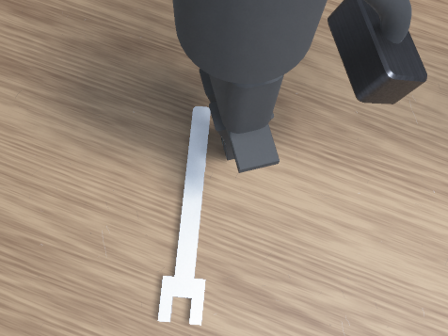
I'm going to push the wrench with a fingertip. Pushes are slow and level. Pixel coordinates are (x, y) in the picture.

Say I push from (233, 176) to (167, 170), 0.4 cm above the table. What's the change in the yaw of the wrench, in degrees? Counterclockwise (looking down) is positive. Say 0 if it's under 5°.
22
